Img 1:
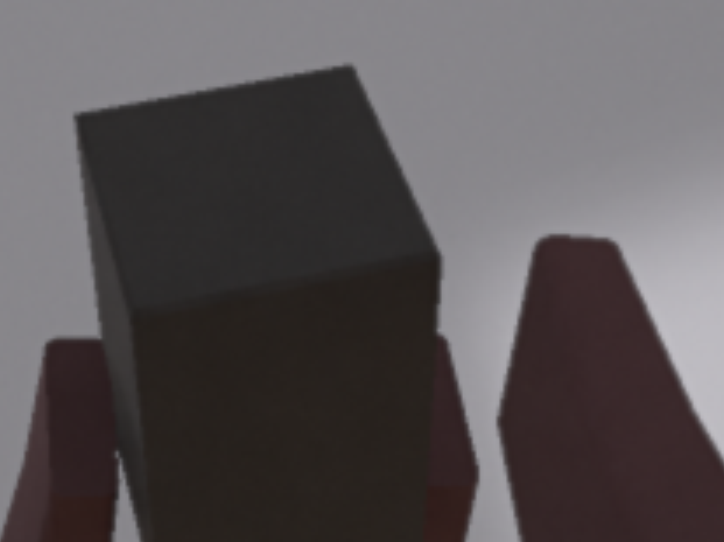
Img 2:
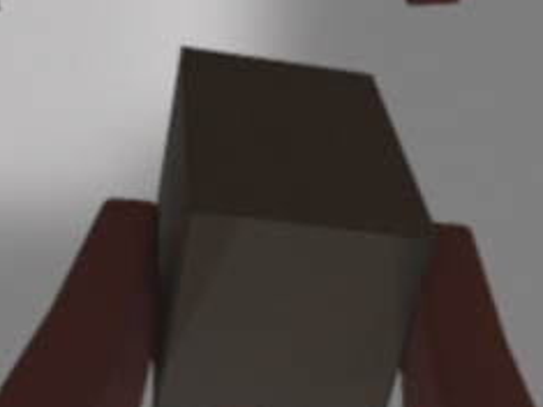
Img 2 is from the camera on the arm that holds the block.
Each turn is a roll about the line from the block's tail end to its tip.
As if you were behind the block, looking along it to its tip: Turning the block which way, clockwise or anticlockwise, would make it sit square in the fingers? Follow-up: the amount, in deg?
Anticlockwise, 7 degrees

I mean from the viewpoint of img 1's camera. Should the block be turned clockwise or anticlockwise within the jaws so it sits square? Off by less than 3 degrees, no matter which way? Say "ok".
Clockwise
